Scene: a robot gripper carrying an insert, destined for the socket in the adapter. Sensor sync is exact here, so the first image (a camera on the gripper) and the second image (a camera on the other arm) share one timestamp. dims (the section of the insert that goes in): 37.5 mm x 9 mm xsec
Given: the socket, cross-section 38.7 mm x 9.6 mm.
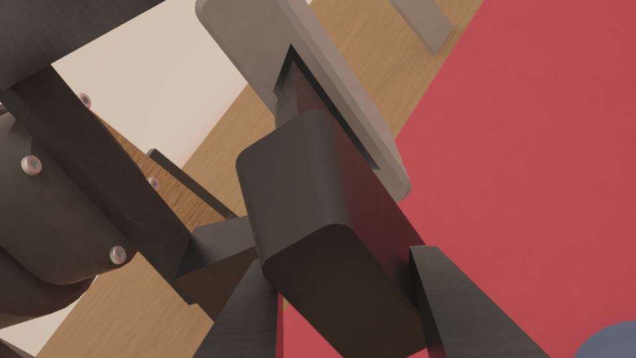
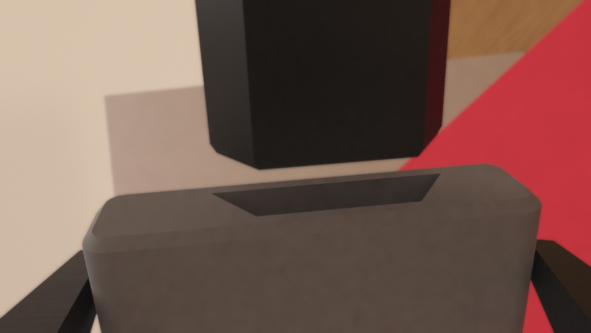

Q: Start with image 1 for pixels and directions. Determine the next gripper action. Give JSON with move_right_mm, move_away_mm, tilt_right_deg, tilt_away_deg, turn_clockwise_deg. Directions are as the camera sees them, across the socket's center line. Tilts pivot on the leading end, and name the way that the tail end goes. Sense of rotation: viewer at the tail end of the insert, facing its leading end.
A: {"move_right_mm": 0.0, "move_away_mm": -0.1, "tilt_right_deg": 0, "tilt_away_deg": 0, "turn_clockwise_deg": 0}

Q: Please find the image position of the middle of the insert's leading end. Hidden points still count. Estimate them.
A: x=324, y=136

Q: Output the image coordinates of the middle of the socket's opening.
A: x=321, y=121

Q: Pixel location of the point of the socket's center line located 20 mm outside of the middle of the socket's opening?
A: x=329, y=166

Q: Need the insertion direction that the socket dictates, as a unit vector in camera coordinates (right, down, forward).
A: [-0.07, -0.53, 0.84]

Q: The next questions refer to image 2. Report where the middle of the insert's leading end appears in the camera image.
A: x=334, y=153

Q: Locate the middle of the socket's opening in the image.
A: x=333, y=195

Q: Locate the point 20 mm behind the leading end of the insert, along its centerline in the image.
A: x=332, y=17

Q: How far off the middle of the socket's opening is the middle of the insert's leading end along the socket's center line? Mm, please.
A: 7.0 mm

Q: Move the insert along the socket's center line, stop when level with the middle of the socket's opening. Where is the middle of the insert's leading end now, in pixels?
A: x=334, y=195

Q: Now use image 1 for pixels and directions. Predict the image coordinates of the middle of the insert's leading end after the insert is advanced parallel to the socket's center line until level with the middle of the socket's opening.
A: x=321, y=122
